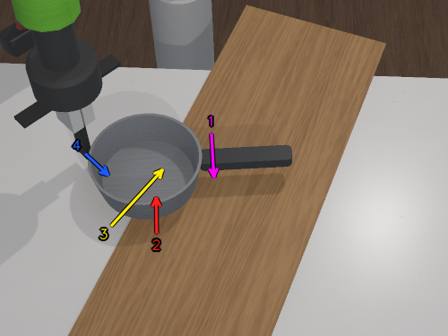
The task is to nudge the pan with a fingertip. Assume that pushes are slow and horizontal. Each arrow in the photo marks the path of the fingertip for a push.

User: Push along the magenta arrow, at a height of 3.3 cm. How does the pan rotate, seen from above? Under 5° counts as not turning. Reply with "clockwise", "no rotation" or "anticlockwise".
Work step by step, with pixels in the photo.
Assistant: The push goes from [211, 134] to [213, 176].
In the photo, it goes mostly down.
The center of mass is at [154, 170]. Projected to the push's height, it's at [152, 161].
The push's line passes right of the center of mass.
Pushing down, right of the center of mass, turns it clockwise.
Answer: clockwise
